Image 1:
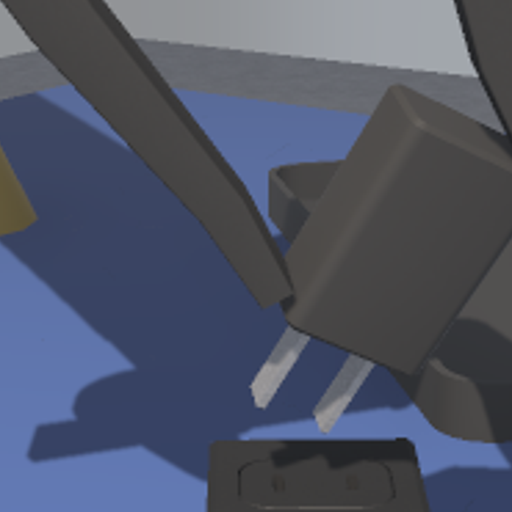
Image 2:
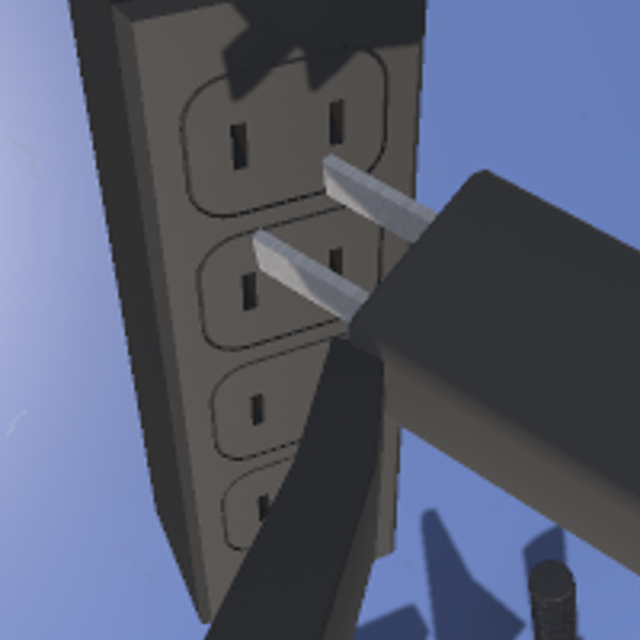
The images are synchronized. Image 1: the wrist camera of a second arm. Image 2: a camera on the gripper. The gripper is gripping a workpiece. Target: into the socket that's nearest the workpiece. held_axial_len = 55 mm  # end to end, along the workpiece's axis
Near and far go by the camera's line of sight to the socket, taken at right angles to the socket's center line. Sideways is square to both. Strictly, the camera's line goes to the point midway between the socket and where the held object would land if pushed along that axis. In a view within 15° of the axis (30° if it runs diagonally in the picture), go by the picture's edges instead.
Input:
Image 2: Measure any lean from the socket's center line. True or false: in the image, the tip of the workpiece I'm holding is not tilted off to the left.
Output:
False
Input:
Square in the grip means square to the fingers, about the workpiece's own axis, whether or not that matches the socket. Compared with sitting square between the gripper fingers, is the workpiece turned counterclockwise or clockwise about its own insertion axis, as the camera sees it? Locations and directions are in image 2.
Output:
Counterclockwise
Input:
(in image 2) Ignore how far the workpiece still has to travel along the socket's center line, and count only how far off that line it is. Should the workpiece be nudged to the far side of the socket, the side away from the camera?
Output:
Yes
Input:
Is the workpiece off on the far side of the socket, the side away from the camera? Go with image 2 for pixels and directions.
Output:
No
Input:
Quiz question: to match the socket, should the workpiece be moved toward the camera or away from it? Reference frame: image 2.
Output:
Away from it
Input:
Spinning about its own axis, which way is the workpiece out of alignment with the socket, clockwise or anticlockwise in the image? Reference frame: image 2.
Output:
It's out anticlockwise.
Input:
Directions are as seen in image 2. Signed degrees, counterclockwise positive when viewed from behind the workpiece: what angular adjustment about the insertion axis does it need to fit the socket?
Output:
-13
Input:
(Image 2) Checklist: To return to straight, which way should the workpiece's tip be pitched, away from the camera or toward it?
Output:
The tip should be pitched 18° away from the camera.
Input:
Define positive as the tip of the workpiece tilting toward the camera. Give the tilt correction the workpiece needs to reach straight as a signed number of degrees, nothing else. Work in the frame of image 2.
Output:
-18
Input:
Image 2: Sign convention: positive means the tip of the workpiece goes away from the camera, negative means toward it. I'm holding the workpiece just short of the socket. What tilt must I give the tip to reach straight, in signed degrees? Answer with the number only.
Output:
18
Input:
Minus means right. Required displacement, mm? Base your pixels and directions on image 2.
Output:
-4 mm
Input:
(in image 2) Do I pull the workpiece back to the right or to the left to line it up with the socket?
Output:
right
